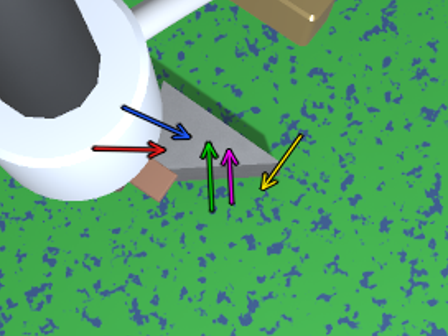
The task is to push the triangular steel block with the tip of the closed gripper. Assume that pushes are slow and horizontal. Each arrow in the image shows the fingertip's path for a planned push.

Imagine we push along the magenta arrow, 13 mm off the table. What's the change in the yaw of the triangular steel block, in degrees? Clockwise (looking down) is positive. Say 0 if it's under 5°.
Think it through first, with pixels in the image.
The push goes from (231, 203) to (228, 150).
In the image, it goes mostly up.
The center of mass is at (194, 145).
The push's line passes right of the center of mass.
Pushing up, right of the center of mass, turns it counterclockwise.
Answer: -30
